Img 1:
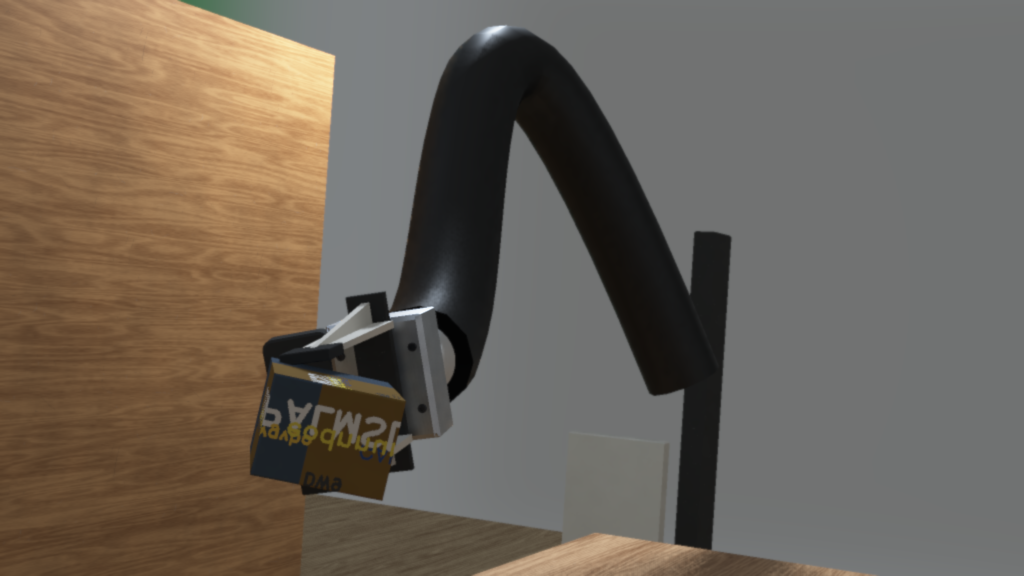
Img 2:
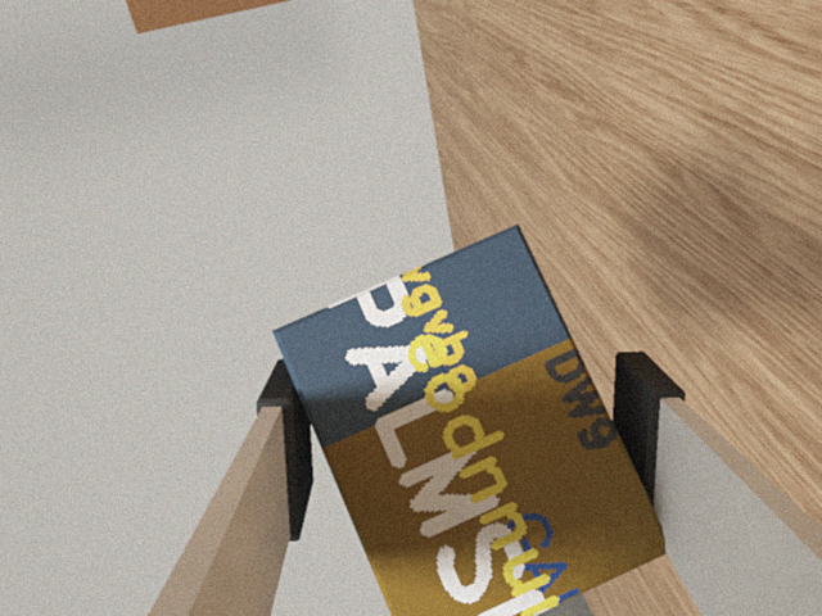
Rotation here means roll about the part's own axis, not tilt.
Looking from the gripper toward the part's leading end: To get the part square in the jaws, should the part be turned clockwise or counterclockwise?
Clockwise
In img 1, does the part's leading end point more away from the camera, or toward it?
Toward
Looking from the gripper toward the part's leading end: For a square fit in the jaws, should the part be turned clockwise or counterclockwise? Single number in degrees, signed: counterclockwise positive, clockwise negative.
-23
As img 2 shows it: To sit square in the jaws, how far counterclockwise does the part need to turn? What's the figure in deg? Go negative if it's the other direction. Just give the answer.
-23
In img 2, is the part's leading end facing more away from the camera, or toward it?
Away
